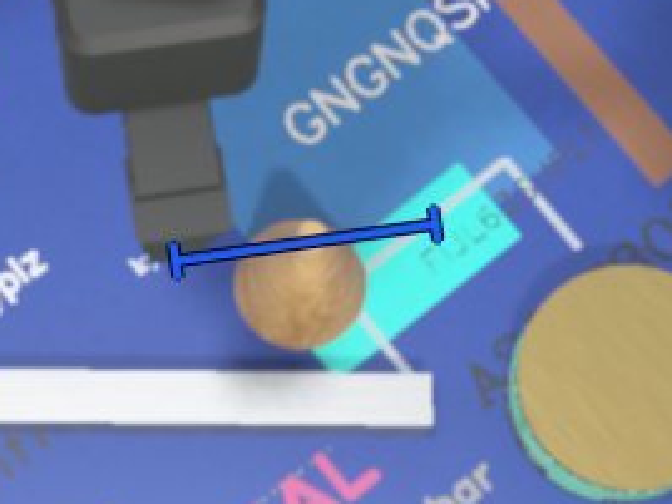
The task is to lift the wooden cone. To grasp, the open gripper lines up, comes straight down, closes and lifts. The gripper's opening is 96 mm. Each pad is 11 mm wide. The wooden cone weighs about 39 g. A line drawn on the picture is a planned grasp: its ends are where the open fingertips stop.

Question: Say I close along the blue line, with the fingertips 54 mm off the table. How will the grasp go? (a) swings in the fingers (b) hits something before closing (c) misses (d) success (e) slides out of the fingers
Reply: d
